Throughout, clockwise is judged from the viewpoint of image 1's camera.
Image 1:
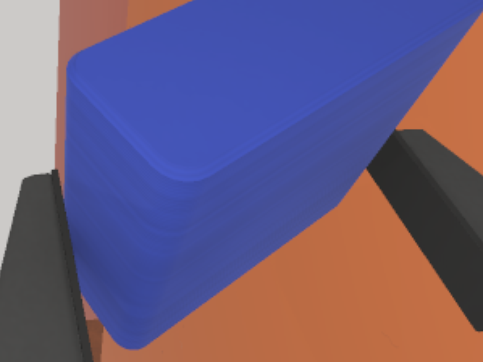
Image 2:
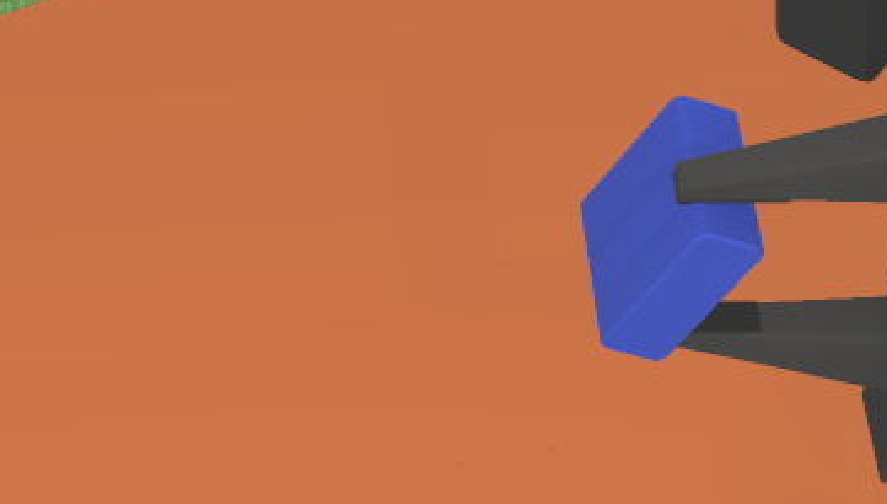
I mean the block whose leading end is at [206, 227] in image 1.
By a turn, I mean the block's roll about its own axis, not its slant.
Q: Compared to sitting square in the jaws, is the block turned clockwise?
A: no
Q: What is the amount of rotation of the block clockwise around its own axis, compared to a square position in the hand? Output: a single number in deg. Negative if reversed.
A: -25
